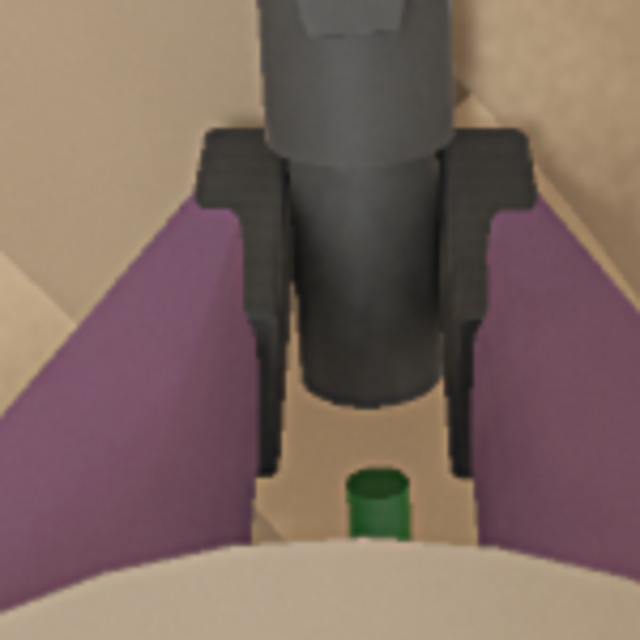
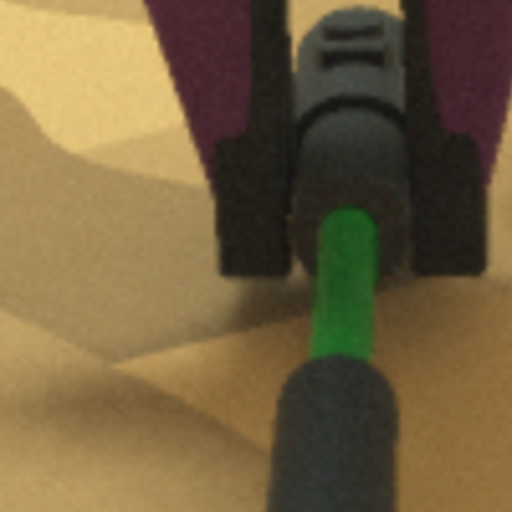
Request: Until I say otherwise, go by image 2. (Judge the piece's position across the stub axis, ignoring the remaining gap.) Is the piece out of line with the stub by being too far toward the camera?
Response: No
